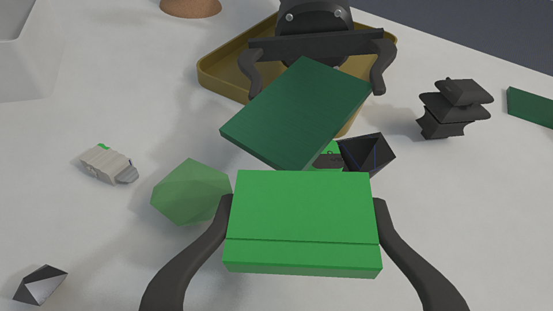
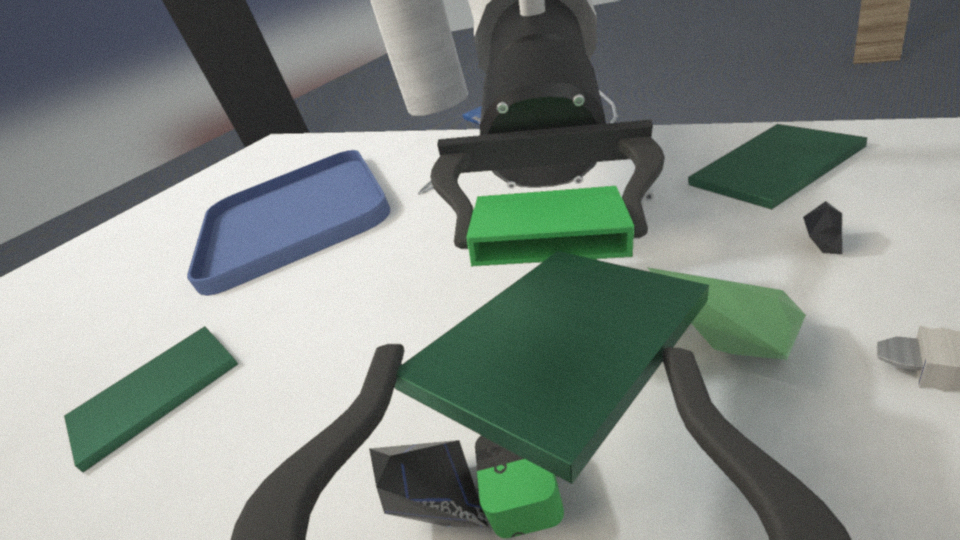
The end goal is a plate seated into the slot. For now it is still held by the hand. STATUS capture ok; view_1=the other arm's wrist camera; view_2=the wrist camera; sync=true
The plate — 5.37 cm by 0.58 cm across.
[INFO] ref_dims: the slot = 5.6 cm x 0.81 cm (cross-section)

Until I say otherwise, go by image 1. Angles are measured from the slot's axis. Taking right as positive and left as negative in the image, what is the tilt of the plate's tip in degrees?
-34°
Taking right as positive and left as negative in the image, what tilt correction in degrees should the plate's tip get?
34°
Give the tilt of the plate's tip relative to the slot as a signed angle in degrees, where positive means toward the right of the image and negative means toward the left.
-34°
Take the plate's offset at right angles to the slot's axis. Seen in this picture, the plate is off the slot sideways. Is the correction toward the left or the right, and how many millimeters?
Toward the right, 24.6 mm
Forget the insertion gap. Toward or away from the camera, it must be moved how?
Toward the camera
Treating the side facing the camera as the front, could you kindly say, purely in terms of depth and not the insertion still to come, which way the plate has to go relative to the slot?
Toward the front
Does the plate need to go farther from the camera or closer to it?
Closer to the camera, by 6.1 mm.
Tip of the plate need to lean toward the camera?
Yes
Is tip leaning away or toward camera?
away
